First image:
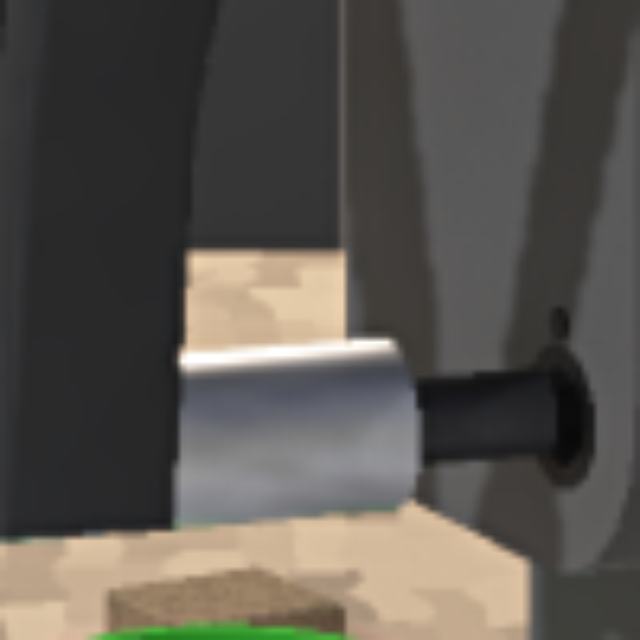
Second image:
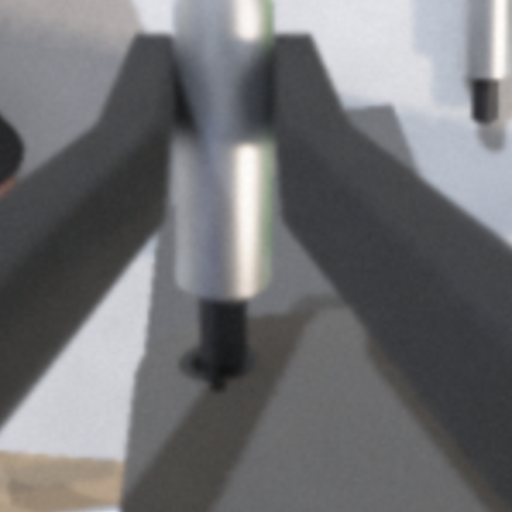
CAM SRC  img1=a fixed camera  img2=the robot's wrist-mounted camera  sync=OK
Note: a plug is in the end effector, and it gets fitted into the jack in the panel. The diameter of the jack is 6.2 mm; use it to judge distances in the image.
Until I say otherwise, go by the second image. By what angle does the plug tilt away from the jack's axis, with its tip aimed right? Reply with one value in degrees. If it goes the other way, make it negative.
-5
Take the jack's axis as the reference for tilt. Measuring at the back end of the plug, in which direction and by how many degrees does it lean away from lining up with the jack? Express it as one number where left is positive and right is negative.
-5°
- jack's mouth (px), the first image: (561, 416)
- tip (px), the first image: (552, 411)
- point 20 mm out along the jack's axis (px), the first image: (271, 446)
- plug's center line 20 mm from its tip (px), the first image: (252, 435)
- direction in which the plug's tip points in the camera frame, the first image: [0.95, -0.03, 0.32]
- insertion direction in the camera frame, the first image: [0.92, -0.03, 0.40]
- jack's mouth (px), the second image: (218, 361)
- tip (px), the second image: (222, 359)
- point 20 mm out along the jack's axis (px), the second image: (202, 208)
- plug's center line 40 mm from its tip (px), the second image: (223, 32)
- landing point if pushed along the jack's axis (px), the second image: (223, 362)
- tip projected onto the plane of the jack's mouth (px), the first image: (557, 410)
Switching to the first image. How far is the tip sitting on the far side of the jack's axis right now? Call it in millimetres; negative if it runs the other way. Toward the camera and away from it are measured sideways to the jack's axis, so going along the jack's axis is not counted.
+0.5
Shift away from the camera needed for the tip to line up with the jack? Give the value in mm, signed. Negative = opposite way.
-0.5
